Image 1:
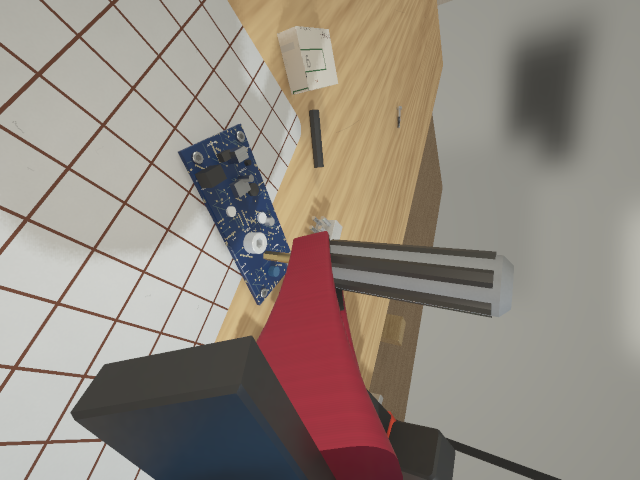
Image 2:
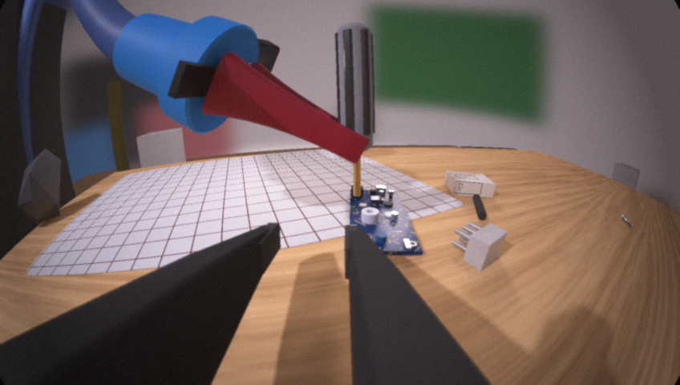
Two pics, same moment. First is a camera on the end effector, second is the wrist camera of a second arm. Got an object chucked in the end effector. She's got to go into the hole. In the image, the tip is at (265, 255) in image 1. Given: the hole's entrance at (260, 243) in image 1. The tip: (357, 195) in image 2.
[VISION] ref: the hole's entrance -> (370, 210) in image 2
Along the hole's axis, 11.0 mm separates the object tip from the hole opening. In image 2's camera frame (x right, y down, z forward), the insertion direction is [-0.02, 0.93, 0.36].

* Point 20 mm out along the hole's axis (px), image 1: (288, 245)
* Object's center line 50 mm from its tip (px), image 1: (352, 266)
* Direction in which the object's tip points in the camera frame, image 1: [-0.83, -0.06, 0.55]
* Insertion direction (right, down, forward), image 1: [-0.86, -0.04, 0.52]
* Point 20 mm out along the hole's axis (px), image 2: (372, 182)
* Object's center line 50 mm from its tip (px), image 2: (356, 117)
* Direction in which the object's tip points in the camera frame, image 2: [0.03, 0.93, 0.36]
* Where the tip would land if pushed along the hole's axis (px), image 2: (356, 210)
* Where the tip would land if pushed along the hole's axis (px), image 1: (250, 253)
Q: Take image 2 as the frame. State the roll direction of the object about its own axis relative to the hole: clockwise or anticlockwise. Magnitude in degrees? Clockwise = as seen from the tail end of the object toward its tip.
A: Hard to tell from this view: somewhere between 17° clockwise and 15° anticlockwise. A closer look or another angle would help.
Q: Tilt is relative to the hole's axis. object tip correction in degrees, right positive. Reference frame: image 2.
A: -3
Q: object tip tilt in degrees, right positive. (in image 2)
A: 3
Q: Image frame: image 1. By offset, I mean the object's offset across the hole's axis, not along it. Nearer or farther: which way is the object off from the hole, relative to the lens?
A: Nearer
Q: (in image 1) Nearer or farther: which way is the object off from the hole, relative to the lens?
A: Nearer
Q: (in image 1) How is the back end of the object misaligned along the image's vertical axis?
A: Tilted down
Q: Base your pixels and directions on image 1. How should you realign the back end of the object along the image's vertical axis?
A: Tilt it up
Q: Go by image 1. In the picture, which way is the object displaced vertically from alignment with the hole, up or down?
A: Down
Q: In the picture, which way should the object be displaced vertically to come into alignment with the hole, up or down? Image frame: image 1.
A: Up
